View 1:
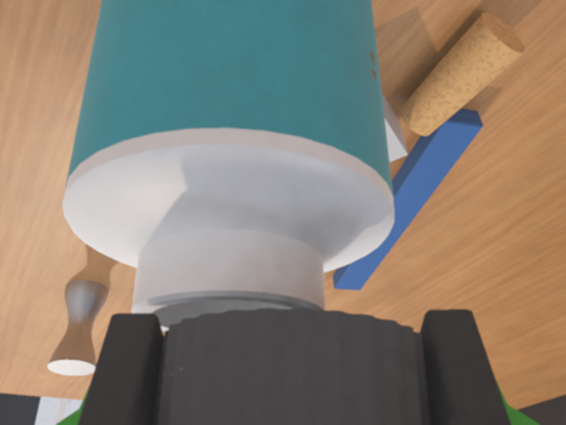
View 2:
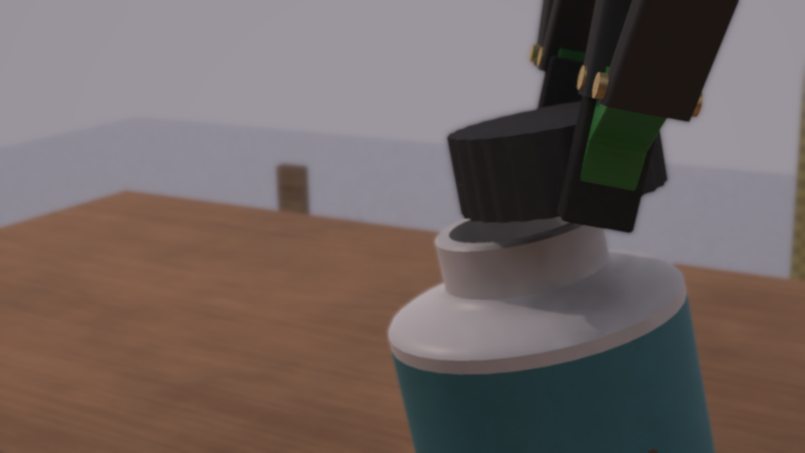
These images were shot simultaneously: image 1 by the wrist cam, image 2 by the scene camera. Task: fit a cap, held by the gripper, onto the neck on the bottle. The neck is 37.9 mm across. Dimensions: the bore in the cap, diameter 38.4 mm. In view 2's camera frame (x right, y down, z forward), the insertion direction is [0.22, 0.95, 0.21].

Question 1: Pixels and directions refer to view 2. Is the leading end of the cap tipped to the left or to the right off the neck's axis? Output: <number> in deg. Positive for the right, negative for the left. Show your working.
Leading end at [563, 195]
10 mm back along its center line: [555, 149]
If it were straight, that would be at [554, 150]
The difference has a component of 1.1 px to the right
At about 4.79 px/mm, that's 1.1 / 4.79 = 0.2 mm
Its tail end leans asin(0.2 / 10) = 1° that way, so its leading end points to the left
Answer: -1
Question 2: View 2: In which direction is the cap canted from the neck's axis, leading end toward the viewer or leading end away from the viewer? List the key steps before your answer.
If it were straight, the cap would be seen about 78° from end-on
It's seen about 80° from end-on
Its tail end leans 80 - 78 = 2° away from the viewer, so its leading end points toward the viewer
Answer: Toward
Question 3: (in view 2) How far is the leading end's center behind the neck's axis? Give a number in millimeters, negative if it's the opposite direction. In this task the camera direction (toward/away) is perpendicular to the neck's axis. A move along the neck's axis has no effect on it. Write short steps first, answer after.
View 2: leading end at [563, 195], neck at [516, 221]
View 1: leading end at [292, 342], neck at [230, 320]
Let g be the gap along the axis, d the offset away from view 2's camera, and s the offset to the right in view 2
s ≈ 11.1 mm
In view 2 it looks 3.3 mm out along the axis: 0.97 g + 0.23 d - 0.01 s = 3.3
In view 1 it looks 11.1 mm across the axis (right is positive): -1.0 d - 0.03 s = 11.1
Solving: g = 6.2 mm, d = -11.4 mm
Answer: -11.4
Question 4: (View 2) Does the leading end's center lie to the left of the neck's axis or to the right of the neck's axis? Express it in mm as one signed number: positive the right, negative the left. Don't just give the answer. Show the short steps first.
Leading end at [563, 195], neck at [516, 221]
Gap along the axis ≈ 6.1 mm
Pushed straight on, it lands at [568, 223]
Its miss has a component of 50.8 px to the right
Scale that way ≈ 4.59 px/mm
Offset = 50.8 / 4.59 = 11.1 mm
Answer: 11.1
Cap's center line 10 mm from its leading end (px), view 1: [291, 403]
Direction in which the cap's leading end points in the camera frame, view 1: [0.03, -0.90, 0.44]
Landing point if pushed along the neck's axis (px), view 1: [292, 307]
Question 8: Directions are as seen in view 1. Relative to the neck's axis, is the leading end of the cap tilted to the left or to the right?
Right
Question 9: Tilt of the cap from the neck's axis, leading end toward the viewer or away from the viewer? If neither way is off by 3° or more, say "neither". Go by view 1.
neither
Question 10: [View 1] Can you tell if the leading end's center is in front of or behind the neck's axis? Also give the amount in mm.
10.7 mm in front
